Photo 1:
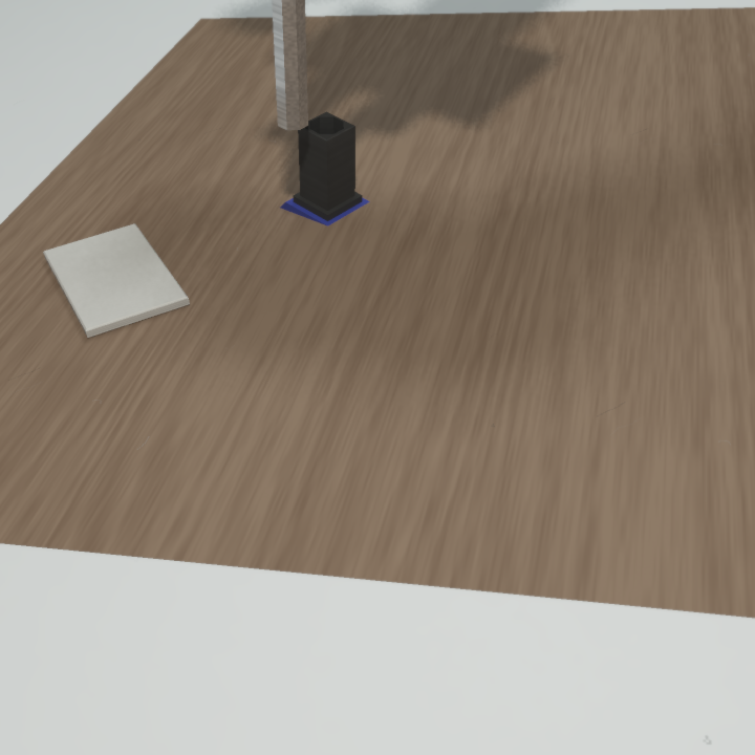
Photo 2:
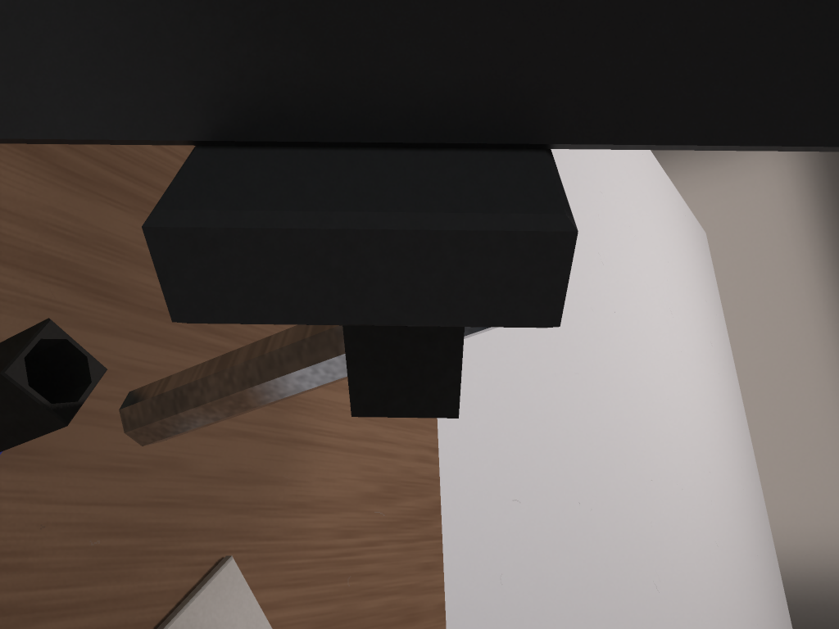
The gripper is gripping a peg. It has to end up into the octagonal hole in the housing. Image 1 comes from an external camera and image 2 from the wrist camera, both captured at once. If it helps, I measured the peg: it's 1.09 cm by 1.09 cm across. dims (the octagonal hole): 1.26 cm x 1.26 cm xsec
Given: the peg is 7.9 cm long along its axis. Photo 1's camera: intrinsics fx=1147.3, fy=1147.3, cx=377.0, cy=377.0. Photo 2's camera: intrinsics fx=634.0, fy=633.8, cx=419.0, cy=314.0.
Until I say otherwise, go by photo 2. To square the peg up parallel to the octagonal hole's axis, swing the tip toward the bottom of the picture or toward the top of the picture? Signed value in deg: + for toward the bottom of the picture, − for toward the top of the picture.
0
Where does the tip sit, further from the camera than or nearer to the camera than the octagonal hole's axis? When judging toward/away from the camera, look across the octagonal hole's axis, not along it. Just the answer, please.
further
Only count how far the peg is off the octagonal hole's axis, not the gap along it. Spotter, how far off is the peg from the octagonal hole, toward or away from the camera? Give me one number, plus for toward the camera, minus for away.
-7.2 mm
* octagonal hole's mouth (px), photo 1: (326, 125)
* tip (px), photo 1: (292, 122)
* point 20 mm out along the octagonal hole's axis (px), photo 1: (325, 75)
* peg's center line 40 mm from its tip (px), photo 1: (289, 16)
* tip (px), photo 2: (145, 417)
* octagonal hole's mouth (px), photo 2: (59, 370)
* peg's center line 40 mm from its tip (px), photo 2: (304, 358)
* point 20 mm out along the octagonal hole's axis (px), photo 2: (130, 338)
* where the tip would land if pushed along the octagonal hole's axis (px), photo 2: (120, 426)
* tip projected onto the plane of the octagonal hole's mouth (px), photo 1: (293, 140)
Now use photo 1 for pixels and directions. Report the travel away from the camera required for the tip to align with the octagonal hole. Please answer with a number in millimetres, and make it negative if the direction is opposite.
+10.6
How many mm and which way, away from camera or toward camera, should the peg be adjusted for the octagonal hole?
10.6 mm away from the camera.
